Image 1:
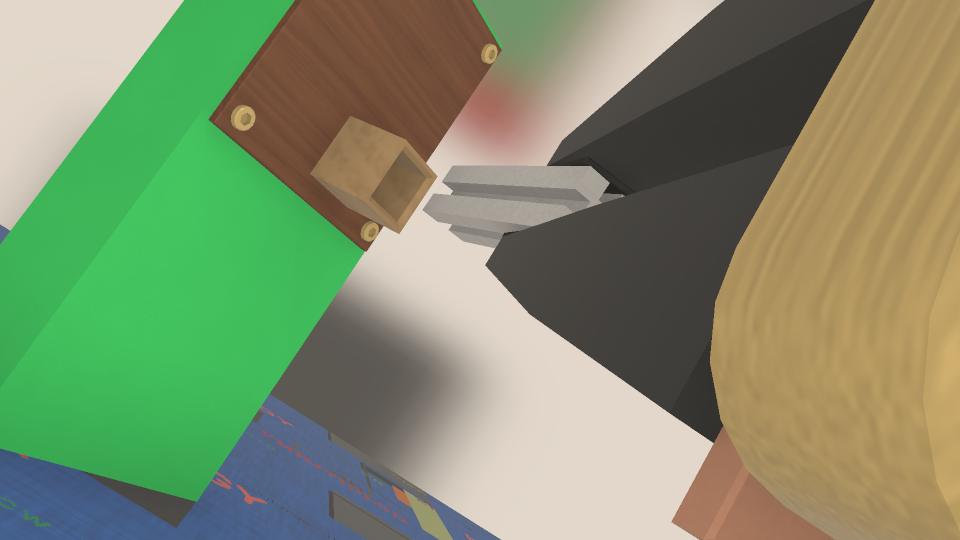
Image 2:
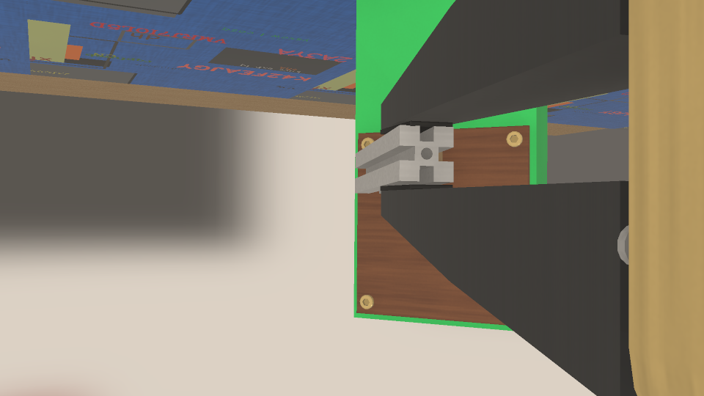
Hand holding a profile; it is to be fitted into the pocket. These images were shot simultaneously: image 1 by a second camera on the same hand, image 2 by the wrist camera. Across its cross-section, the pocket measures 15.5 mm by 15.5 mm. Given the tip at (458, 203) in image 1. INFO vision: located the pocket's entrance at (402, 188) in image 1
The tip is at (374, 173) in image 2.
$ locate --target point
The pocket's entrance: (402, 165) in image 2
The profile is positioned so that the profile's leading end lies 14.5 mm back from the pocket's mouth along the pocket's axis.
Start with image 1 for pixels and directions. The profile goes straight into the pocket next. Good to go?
No. Swing the profile's rear end 6.7° down in the image and 33.0° away from the camera, pivoting on its tip. Shift the profile 3 mm down in the image and 7 mm towards the camera. Then guide it straight in.

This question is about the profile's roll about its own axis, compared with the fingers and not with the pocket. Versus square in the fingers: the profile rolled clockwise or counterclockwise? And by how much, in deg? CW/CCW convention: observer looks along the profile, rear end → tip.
Clockwise, 1.0°

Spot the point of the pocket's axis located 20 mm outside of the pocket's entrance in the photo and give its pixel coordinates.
(455, 213)

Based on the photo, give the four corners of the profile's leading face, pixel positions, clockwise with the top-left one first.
(452, 165), (492, 197), (463, 241), (422, 210)

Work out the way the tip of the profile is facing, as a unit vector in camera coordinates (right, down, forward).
[-0.40, -0.11, 0.91]

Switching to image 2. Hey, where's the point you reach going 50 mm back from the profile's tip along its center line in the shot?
(406, 161)

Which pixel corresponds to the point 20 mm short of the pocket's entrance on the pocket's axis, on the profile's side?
(384, 161)

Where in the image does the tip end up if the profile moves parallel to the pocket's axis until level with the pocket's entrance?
(388, 175)

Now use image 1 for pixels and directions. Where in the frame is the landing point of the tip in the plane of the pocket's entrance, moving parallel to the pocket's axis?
(420, 186)

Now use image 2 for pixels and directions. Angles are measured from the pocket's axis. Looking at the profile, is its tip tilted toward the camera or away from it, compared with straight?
away

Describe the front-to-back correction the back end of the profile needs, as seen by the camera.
Leaning away from the camera
